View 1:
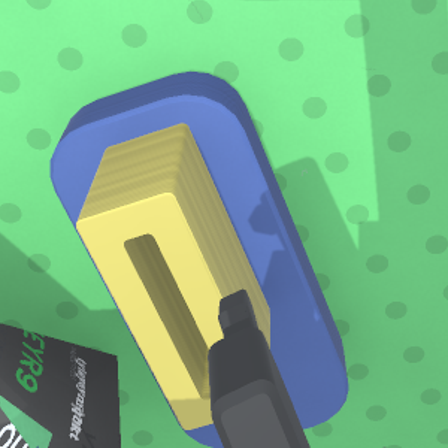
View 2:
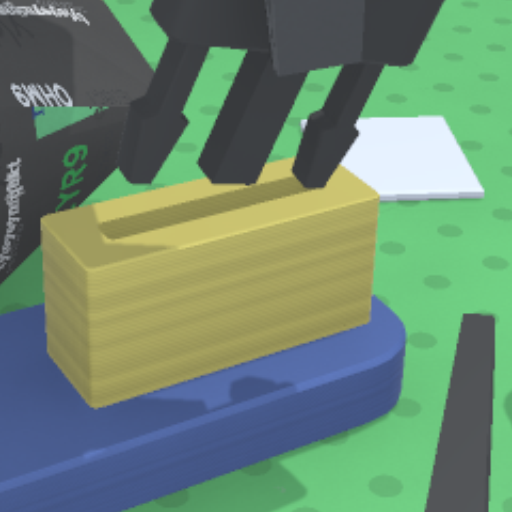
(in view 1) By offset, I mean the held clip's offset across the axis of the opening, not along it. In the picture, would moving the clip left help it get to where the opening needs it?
Yes
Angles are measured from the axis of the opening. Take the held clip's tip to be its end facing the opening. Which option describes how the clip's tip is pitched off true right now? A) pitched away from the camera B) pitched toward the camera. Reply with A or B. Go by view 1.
A
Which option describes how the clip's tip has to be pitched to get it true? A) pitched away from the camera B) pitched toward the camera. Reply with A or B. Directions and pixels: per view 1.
B
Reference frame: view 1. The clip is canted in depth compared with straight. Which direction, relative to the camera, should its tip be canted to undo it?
Toward the camera
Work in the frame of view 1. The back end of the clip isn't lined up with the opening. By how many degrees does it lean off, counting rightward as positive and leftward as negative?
+4.5°
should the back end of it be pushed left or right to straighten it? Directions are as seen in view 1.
left
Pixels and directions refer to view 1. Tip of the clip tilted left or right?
Left
